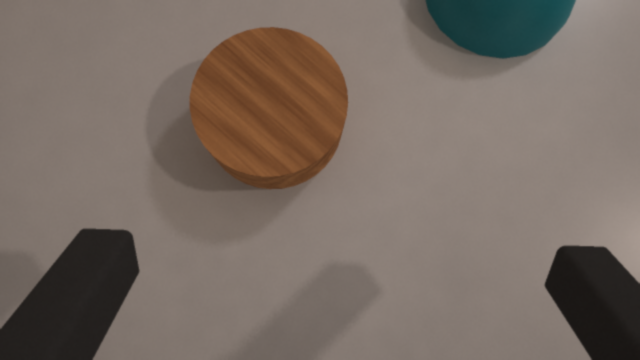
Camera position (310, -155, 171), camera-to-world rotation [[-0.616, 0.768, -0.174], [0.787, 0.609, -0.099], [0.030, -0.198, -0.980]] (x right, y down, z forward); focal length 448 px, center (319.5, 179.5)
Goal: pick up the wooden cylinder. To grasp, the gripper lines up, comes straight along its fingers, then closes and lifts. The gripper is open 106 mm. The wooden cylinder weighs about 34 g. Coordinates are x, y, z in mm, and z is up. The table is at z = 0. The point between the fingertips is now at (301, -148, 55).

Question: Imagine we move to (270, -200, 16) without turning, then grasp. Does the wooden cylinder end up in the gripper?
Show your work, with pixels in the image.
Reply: Open fingertips: (130, 98) and (421, 110)
Their height above the table: 16 mm
Way in: clear.
The fingers overlap it by 17 mm from their tips.
Width at the pads: 54 mm
Once gripped, the pads press on it head-on.
Weight: about 34 g
Center of mass: (271, 111)
The pads can hold that.
Answer: Yes

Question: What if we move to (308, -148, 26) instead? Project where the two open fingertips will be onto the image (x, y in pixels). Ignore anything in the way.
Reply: (157, 272) and (491, 283)
